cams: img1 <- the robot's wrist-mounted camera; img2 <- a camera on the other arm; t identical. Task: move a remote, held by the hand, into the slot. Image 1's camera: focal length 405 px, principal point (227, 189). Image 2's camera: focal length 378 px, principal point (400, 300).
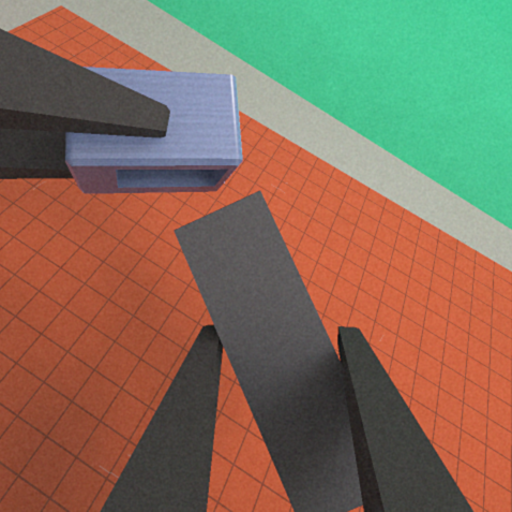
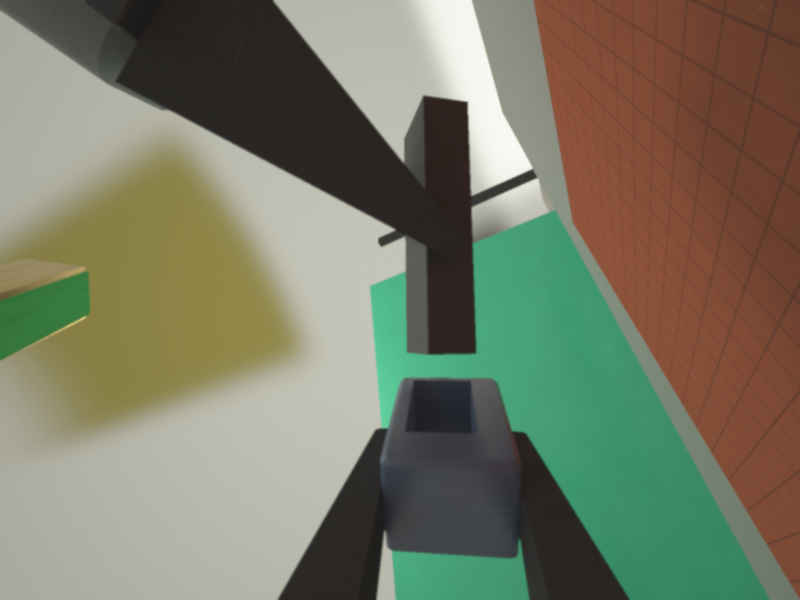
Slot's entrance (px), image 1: (170, 178)
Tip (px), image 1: (219, 211)
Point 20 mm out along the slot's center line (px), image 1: (172, 236)
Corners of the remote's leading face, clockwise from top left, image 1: (173, 230), (260, 190), (260, 195), (184, 230)
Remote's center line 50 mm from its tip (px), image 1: (281, 348)
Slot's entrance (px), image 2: (441, 403)
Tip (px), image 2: (438, 353)
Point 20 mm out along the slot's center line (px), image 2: (440, 351)
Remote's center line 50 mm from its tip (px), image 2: (435, 229)
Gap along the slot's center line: 12 mm
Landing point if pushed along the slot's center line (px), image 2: (439, 382)
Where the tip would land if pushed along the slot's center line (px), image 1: (217, 177)
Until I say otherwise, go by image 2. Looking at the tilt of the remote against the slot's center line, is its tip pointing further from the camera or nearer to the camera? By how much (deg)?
Nearer, 20.7°
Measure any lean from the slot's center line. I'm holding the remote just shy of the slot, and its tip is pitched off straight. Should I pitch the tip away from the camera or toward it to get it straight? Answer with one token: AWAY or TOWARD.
AWAY
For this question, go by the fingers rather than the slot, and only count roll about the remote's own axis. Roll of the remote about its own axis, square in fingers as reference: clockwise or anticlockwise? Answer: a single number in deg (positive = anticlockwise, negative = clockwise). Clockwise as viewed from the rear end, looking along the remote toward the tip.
-1.8
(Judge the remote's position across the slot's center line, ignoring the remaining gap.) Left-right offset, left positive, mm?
1 mm
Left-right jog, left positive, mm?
-1 mm
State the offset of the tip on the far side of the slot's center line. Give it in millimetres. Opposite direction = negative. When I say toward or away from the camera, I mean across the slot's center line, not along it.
+17
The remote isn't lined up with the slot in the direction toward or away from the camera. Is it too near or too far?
Too far
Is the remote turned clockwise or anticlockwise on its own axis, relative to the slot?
Anticlockwise
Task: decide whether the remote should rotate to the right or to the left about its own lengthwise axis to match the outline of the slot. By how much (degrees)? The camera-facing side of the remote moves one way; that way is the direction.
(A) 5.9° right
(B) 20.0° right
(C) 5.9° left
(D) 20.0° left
D
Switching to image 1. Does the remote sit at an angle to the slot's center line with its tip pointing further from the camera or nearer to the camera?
Nearer
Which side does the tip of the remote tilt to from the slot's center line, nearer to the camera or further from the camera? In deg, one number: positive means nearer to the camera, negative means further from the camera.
+3.1
